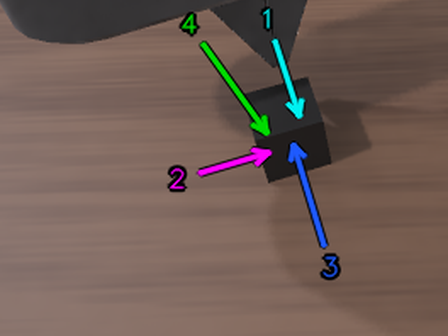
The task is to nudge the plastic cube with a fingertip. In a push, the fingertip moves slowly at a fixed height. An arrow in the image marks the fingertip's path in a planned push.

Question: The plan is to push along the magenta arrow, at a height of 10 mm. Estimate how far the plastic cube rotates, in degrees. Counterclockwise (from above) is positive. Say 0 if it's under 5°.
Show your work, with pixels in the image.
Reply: The push goes from (200, 172) to (268, 152).
In the image, it goes mostly right.
The center of mass is at (288, 129). Projected to the push's height, it's at (289, 133).
The push's line passes below the center of mass.
Pushing right, below the center of mass, turns it counterclockwise.
Answer: 22
